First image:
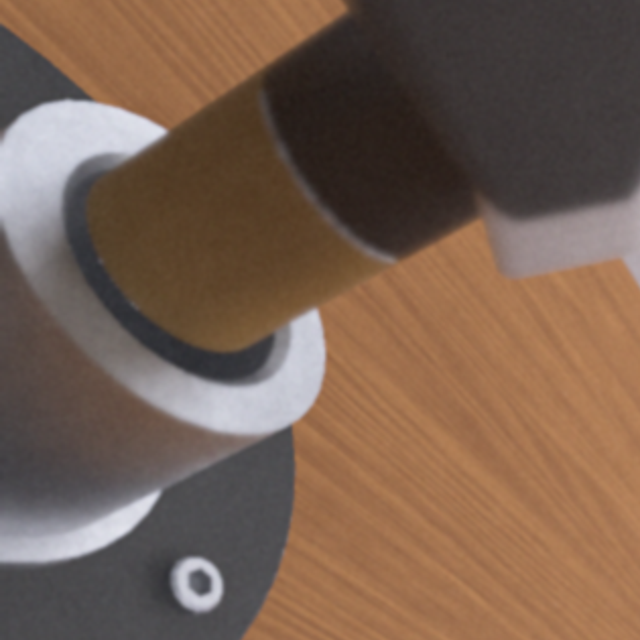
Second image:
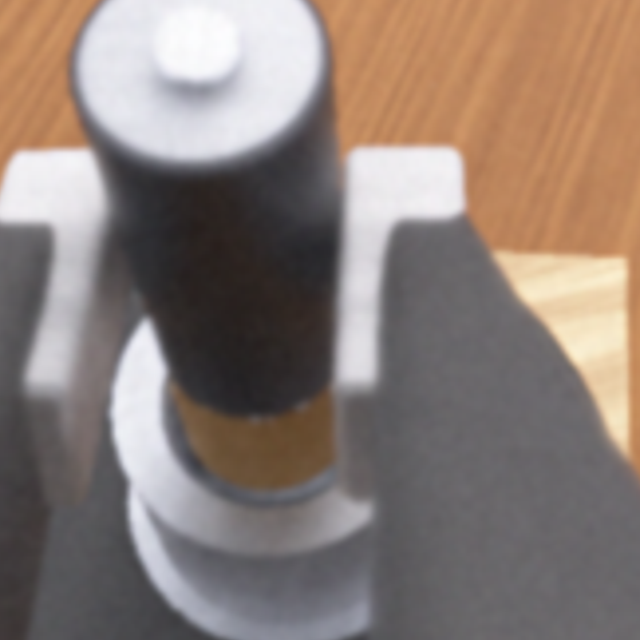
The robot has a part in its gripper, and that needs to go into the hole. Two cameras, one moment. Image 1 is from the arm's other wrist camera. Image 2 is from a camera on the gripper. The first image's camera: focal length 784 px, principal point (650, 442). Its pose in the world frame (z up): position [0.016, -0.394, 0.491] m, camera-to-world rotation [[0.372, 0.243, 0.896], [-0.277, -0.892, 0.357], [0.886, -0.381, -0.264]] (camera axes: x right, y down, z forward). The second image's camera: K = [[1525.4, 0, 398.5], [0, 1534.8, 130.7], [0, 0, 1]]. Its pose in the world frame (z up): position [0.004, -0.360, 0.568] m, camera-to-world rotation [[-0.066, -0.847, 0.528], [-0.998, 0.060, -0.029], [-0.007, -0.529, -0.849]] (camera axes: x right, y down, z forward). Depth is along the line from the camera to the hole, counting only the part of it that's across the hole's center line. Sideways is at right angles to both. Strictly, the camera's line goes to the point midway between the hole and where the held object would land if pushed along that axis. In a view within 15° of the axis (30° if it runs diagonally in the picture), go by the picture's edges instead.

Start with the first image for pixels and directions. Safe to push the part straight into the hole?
Yes. It's lined up and straight, so push it straight in.
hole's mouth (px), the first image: (192, 271)
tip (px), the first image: (181, 263)
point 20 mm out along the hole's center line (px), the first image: (409, 141)
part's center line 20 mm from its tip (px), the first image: (401, 130)
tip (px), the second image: (271, 407)
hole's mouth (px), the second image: (272, 396)
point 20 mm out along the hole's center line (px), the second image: (250, 288)
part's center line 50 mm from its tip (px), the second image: (199, 56)
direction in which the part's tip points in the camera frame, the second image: [0.01, 0.53, 0.85]
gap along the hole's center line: 0 mm
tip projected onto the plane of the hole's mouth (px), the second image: (271, 408)
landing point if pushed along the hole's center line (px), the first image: (180, 264)
